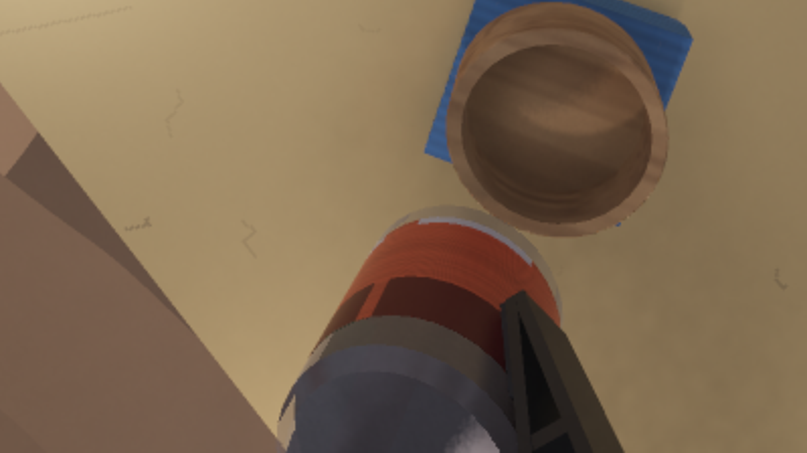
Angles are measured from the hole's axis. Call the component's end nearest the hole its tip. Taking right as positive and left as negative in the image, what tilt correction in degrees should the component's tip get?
-7°
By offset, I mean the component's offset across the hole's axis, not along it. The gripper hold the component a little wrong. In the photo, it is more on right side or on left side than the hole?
Left side
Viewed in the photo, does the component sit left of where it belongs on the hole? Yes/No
Yes
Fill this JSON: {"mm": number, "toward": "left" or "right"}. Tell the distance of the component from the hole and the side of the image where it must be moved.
{"mm": 13.9, "toward": "right"}
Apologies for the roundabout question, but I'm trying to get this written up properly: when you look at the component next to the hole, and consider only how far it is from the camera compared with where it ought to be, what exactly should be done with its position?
Move it closer to the camera
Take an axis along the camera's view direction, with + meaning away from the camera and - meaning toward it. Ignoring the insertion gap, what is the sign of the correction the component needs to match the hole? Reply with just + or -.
-
